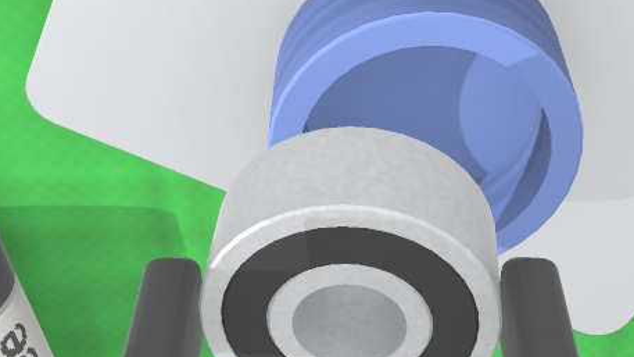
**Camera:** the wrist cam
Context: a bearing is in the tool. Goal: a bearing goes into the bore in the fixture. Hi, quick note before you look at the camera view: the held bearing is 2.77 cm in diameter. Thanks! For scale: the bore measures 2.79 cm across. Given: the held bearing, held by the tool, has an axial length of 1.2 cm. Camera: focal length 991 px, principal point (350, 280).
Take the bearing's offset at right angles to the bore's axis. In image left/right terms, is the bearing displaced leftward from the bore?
Yes
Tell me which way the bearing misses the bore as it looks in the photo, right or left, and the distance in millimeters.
Left, 8 millimeters
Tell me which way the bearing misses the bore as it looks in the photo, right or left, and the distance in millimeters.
Left, 8 millimeters
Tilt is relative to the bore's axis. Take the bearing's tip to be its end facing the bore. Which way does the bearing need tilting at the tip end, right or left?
Left
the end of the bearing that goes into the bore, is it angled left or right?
right
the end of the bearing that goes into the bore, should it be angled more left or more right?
left
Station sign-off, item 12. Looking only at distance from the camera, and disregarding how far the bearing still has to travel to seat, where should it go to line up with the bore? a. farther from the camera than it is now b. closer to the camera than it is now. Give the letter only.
a
